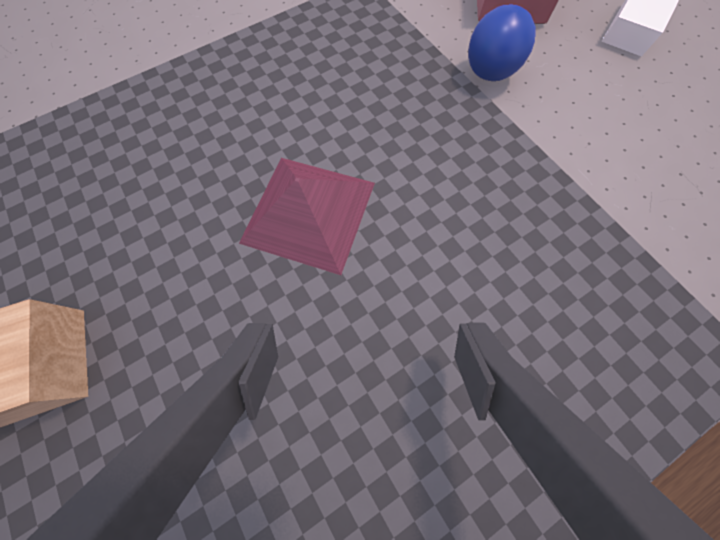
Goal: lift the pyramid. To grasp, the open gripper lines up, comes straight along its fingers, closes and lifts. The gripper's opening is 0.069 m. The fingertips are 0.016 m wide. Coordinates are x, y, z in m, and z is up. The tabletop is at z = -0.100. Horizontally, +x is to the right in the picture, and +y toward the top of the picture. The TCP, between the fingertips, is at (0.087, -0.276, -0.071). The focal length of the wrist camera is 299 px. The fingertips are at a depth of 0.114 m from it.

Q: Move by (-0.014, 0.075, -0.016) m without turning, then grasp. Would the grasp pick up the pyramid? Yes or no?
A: No

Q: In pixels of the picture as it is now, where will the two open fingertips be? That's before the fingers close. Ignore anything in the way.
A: (270, 195) and (403, 194)

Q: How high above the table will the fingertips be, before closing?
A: 0.013 m
